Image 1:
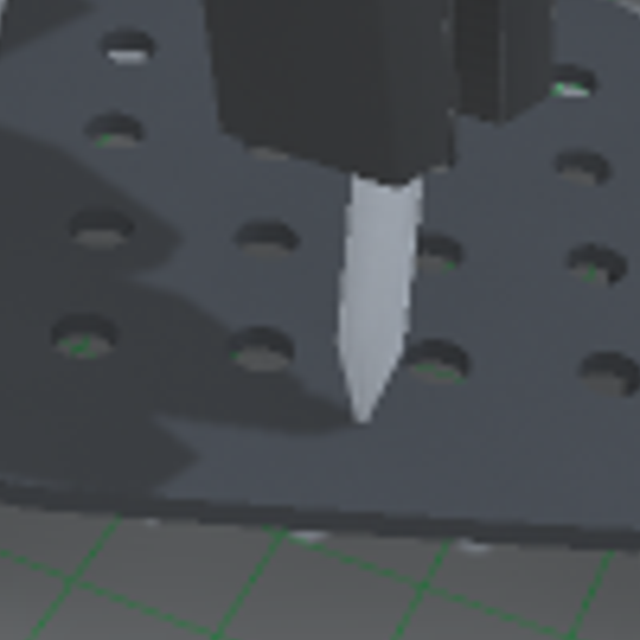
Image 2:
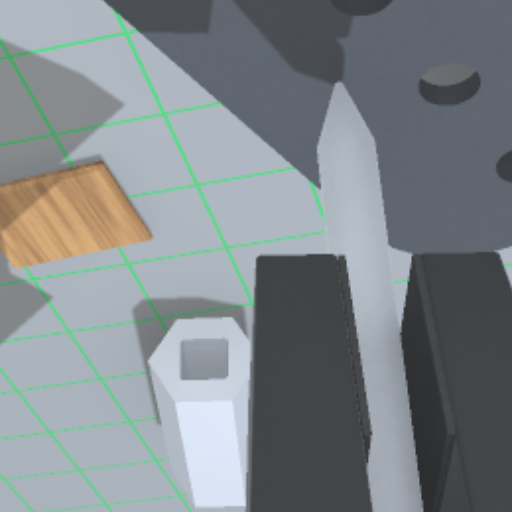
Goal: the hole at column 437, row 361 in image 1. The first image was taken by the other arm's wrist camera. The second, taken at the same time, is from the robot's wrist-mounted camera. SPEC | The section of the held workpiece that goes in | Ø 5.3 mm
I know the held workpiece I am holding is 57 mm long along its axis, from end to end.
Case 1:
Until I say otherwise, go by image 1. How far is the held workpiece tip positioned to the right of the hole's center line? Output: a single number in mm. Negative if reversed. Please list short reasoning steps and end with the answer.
Tip at [361, 419], hole at [437, 361]
Gap along the axis ≈ 0.2 mm
Pushed straight in, it lands at [361, 421]
Its miss has a component of 66.4 px to the left
Scale that way ≈ 11.97 px/mm
Offset = 66.4 / 11.97 = 5.5 mm
So: -5.5

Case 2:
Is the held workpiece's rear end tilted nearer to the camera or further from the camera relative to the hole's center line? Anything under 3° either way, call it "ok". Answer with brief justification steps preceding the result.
Tip at [361, 419]
20 mm back along its center line: [383, 217]
If it were straight, that would be at [388, 227]
The difference has a component of 9.9 px further from the camera
At about 7.91 px/mm, that's 9.9 / 7.91 = 1.3 mm
Its rear end leans asin(1.3 / 20) = 4° that way, so its tip points nearer to the camera
So: further

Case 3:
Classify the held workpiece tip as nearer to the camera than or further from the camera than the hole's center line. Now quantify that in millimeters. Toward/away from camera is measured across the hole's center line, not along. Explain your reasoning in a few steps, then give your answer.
Image 1: tip at [361, 419], hole at [437, 361]
Image 2: tip at [339, 84], hole at [449, 84]
Let g be the gap along the axis, d the offset away from image 1's camera, and s the offset to the right in image 1
s ≈ -5.5 mm
In image 1 it looks -5.7 mm out along the axis: 0.76 g + 0.65 d + 0.01 s = -5.7
In image 2 it looks -10.2 mm across the axis (right is positive): 0.94 d + 0.34 s = -10.2
Solving: g = 0.2 mm, d = -8.9 mm
So: nearer, 8.9 mm

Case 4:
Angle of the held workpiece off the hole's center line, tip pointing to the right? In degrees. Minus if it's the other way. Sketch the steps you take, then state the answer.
Tip at [361, 419]
20 mm back along its center line: [383, 217]
If it were straight, that would be at [388, 227]
The difference has a component of 6.1 px to the left
At about 13.07 px/mm, that's 6.1 / 13.07 = 0.5 mm
Its rear end leans asin(0.5 / 20) = 1° that way, so its tip points to the right
So: +1
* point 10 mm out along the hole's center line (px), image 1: [452, 270]
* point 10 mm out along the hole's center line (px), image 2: [458, 167]
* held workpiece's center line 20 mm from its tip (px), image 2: [357, 249]
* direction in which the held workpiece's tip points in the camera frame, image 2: [-0.02, -0.82, 0.57]
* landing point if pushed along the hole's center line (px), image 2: [338, 83]
